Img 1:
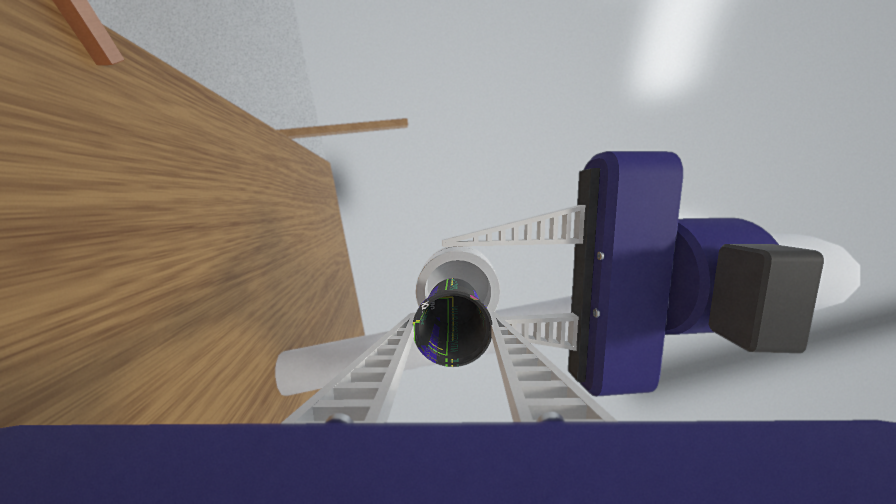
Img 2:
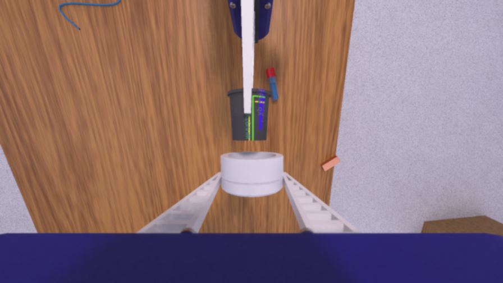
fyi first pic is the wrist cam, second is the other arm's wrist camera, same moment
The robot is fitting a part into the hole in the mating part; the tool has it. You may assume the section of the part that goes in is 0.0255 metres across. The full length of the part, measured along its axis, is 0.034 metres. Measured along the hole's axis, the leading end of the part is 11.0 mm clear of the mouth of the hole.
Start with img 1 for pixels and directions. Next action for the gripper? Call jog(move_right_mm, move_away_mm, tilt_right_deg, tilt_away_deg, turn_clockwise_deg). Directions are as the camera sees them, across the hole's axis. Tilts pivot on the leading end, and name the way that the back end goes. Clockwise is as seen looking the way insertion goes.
jog(2.3, -2.0, 0, 0, 0)
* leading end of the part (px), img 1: (453, 302)
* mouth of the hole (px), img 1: (458, 292)
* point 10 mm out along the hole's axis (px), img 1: (458, 298)
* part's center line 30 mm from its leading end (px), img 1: (452, 325)
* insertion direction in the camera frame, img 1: [0.01, -0.18, 0.98]
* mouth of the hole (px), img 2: (252, 154)
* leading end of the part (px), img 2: (249, 139)
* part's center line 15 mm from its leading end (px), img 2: (249, 119)
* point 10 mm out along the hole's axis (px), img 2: (252, 141)
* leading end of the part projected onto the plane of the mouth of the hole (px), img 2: (249, 154)
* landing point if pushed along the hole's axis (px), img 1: (453, 296)
